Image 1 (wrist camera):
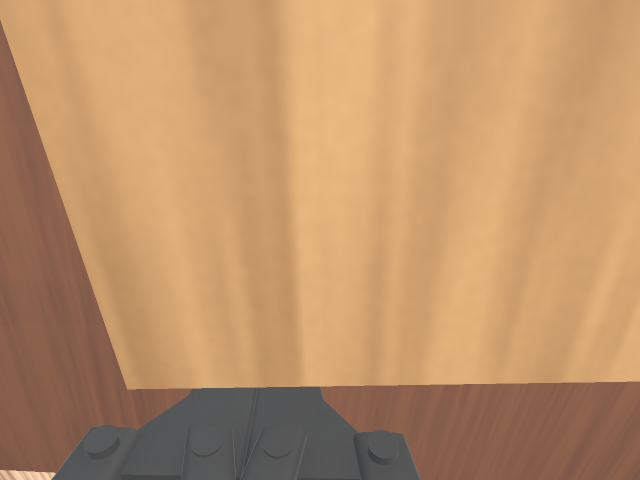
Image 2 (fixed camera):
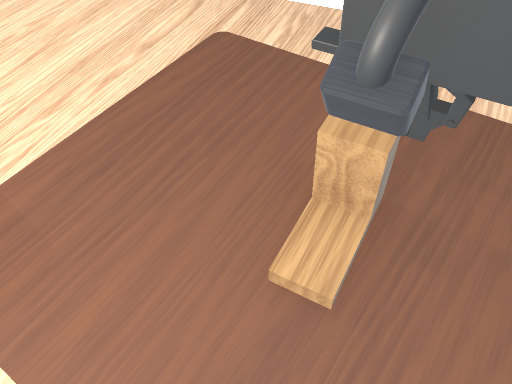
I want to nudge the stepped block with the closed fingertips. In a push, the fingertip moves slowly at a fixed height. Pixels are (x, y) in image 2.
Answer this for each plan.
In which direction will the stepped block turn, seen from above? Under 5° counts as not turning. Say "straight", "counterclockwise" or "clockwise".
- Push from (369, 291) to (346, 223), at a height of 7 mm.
clockwise
